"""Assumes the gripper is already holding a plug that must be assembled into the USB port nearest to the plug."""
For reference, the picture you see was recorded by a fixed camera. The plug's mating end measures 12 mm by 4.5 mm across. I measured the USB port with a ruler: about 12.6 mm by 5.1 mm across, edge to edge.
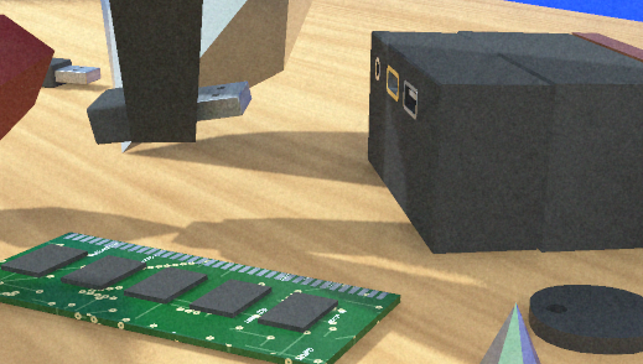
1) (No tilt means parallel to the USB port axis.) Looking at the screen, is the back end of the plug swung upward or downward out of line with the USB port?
downward
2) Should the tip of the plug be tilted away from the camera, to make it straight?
Yes
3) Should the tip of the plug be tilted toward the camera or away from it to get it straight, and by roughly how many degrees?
Away from the camera, 16.9°
